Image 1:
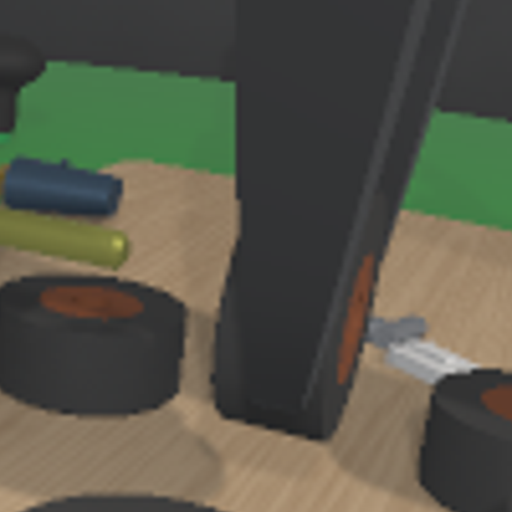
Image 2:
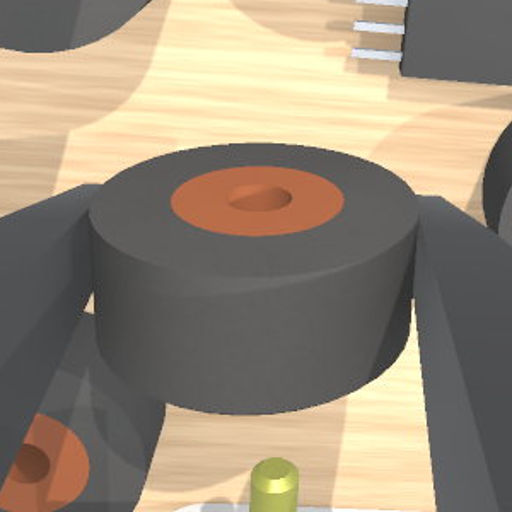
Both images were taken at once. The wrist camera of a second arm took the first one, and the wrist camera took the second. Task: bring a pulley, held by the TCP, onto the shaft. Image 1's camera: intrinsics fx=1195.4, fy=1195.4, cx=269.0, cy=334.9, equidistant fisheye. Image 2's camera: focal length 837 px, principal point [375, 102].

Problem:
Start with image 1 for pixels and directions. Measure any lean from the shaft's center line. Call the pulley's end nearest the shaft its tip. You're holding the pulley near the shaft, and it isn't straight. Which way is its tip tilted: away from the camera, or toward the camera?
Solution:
toward

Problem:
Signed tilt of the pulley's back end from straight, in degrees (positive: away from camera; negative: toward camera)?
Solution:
+2°

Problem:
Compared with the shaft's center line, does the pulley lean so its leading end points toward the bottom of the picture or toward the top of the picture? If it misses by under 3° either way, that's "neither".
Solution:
neither

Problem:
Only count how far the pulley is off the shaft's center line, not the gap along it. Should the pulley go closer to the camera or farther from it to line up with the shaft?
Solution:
Closer

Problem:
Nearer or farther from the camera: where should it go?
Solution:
nearer

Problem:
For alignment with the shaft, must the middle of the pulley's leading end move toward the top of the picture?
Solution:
Yes

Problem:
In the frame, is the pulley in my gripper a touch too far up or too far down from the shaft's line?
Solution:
down
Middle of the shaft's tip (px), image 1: [125, 252]
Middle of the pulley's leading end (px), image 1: [250, 295]
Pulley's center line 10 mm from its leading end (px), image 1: [303, 307]
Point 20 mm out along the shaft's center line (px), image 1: [229, 273]
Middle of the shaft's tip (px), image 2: [275, 468]
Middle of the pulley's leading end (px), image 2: [257, 319]
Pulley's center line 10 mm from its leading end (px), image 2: [257, 258]
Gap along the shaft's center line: 23 mm
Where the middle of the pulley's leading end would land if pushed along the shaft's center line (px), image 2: [252, 447]
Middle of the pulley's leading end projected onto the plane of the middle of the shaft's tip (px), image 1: [131, 269]
